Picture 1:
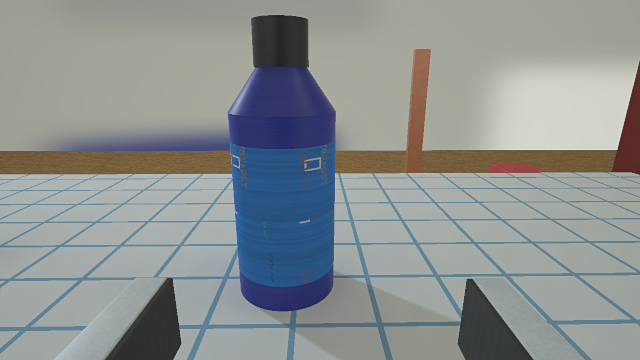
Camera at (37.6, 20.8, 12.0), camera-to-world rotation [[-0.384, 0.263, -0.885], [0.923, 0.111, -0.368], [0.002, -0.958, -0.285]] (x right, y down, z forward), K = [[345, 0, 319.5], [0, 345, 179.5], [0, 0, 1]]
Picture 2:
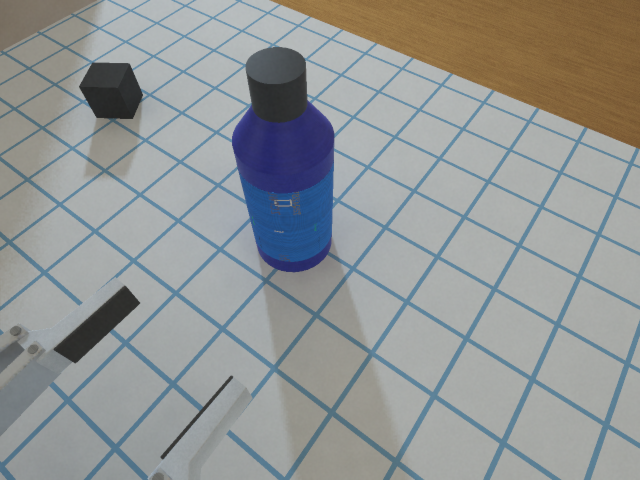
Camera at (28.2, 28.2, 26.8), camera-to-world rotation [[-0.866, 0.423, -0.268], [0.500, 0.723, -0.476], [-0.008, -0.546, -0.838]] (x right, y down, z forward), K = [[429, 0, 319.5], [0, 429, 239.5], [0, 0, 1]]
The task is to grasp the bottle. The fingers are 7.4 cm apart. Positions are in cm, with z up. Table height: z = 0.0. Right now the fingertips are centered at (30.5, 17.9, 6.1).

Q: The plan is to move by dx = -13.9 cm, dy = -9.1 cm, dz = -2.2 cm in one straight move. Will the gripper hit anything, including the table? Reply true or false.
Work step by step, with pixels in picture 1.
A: Path of the gripper's tip: (319, 311) to (278, 191)
Height above the table: 6.1 cm to 4.0 cm
After 16.4 cm, the body of the gripper hits the bottle at (276, 117).
Answer: true
